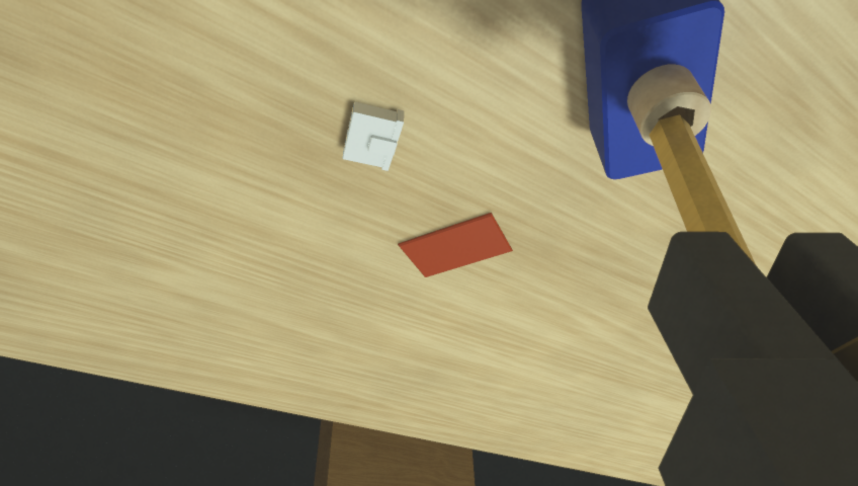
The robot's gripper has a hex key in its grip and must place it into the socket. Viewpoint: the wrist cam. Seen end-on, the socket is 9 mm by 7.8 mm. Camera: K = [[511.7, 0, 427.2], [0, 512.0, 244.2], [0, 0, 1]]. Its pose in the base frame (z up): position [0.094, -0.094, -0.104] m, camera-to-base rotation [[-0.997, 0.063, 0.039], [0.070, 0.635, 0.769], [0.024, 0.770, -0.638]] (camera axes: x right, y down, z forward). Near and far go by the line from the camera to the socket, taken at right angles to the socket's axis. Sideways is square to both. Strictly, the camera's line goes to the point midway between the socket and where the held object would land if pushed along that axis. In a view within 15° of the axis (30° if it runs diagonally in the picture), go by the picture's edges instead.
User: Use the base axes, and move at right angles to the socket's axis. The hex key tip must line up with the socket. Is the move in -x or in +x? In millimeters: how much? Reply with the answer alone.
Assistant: 1.6 mm -x

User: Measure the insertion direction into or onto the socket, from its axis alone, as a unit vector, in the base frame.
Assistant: [0.00, 0.00, -1.00]

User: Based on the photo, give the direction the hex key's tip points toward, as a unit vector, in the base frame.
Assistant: [-0.03, -0.04, -1.00]

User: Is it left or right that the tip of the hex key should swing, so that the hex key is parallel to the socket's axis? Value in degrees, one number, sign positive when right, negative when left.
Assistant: -2

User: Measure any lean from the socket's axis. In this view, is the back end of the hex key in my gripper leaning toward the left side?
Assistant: Yes

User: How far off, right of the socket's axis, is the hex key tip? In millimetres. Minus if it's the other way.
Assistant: -1.9

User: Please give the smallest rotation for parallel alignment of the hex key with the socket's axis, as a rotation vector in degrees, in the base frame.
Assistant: [2, -1, 0]
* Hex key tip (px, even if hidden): (668, 128)
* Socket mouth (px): (675, 122)
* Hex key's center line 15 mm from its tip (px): (688, 175)
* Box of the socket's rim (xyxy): [657, 106, 694, 136]
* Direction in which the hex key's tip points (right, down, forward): [0.00, -0.80, 0.61]
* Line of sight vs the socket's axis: 45°
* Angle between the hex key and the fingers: 18°
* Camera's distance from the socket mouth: 13.2 cm
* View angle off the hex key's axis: 46°

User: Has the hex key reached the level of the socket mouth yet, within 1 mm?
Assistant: Yes
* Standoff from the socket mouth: 0.7 mm
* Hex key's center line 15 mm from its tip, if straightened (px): (691, 173)
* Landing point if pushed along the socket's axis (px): (667, 126)
